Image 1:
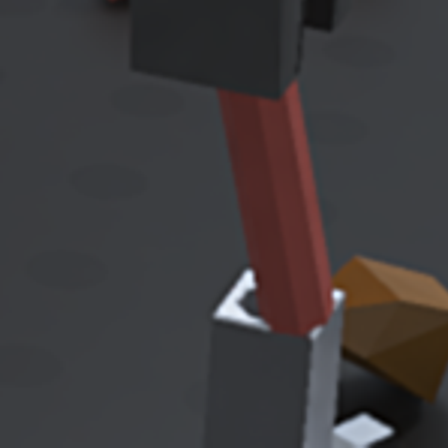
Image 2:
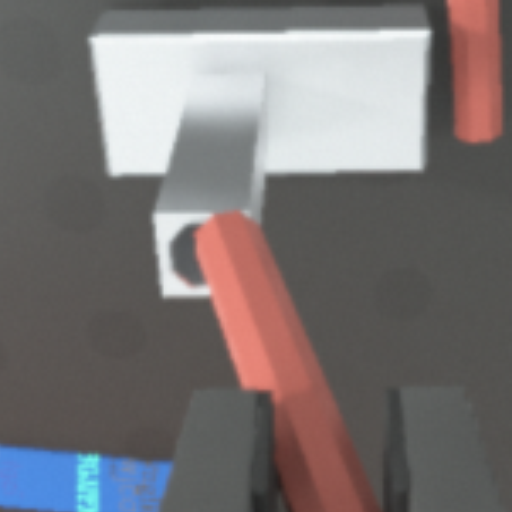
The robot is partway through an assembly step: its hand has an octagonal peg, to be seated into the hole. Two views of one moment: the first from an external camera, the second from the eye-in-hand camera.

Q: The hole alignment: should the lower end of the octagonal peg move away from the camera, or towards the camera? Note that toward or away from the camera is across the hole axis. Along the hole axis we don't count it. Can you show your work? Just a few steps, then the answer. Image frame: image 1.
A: Image 1: tip at [297, 310], hole at [279, 302]
Image 2: tip at [227, 239], hole at [204, 256]
Let g be the gap along the axis, d the offset away from image 1's camera, and s the offset to the right in image 1
s ≈ 2.4 mm
In image 1 it looks -0.7 mm out along the axis: 0.88 g + 0.48 d = -0.7
In image 2 it looks 2.7 mm across the axis (right is positive): -0.87 d - 0.49 s = 2.7
Solving: g = 1.6 mm, d = -4.5 mm
So: away
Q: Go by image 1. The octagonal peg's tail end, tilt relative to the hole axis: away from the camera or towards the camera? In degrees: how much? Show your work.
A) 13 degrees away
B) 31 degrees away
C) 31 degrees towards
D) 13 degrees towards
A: If it were straight, the octagonal peg would be seen about 62° from end-on
It's seen about 49° from end-on
Its tail end leans 62 - 49 = 13° towards the camera, so its tip points away from the camera
So: D
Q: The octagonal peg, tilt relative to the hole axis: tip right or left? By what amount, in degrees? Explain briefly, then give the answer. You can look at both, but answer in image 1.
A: Tip at [297, 310]
30 mm back along its center line: [263, 122]
If it were straight, that would be at [315, 92]
The difference has a component of 49.2 px left
At about 8.27 px/mm, that's 49.2 / 8.27 = 5.9 mm
Its tail end leans asin(5.9 / 30) = 11° that way, so its tip points right
So: right, 11 degrees
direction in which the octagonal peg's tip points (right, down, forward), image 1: [0.17, 0.84, 0.52]
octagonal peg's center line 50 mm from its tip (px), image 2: [327, 496]
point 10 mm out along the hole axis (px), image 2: [198, 291]
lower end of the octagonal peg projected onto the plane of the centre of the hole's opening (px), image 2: [228, 234]
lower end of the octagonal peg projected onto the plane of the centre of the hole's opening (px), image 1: [296, 321]
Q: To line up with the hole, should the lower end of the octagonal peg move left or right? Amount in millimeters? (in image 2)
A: left, 2.8 mm
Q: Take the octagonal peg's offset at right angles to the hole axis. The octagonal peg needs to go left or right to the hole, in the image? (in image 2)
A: Left
